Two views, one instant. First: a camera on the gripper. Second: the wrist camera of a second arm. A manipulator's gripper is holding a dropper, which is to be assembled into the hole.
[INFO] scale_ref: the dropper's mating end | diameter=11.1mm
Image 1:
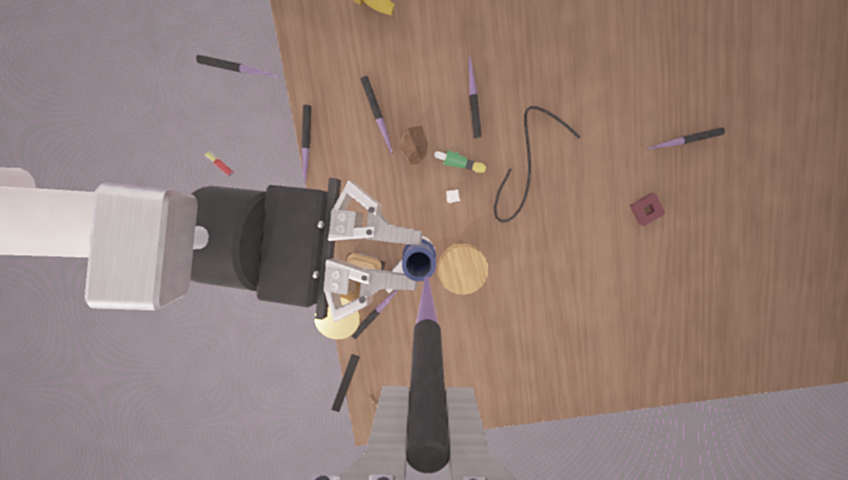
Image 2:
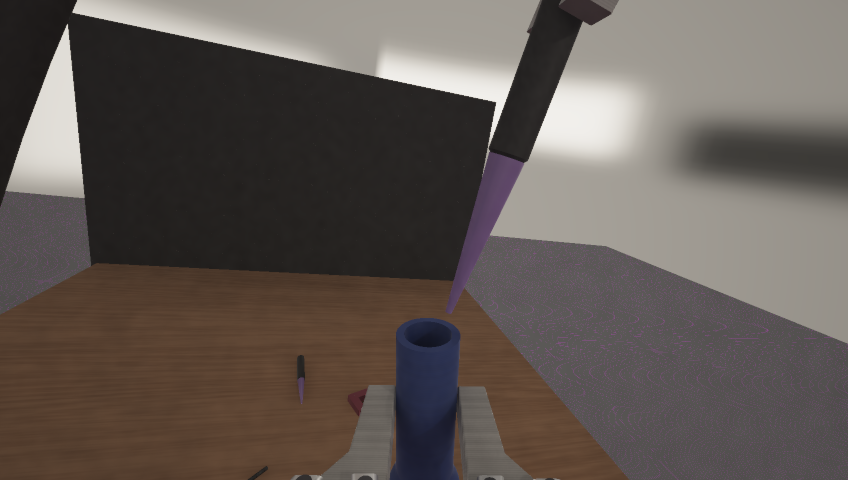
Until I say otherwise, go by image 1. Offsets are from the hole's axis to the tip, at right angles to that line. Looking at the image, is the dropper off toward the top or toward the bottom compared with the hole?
It's off toward the bottom of the image.

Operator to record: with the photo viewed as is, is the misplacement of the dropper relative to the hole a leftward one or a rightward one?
Rightward

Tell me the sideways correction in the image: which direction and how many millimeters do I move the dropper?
Left, 4.9 mm

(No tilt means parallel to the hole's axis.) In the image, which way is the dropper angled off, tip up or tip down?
Tip up
